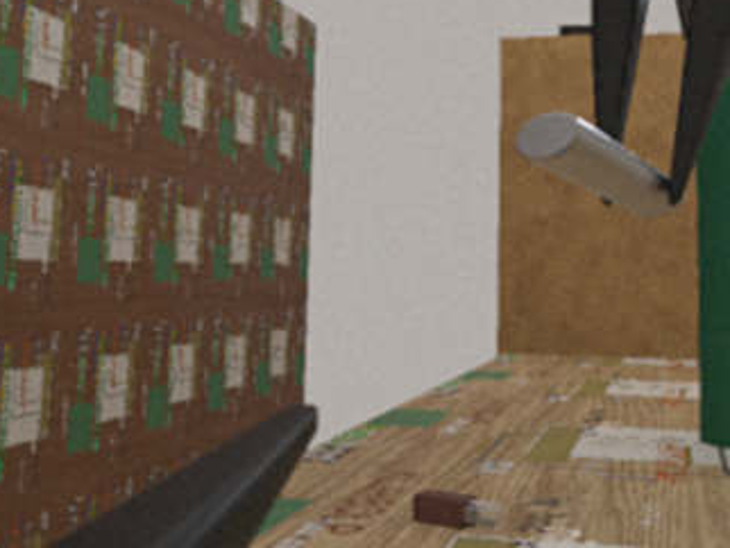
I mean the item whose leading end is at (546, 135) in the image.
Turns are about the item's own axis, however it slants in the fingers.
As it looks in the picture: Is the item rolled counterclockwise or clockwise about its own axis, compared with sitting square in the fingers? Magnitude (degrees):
15° counterclockwise

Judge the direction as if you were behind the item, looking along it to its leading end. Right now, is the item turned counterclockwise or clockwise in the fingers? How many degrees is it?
15° clockwise
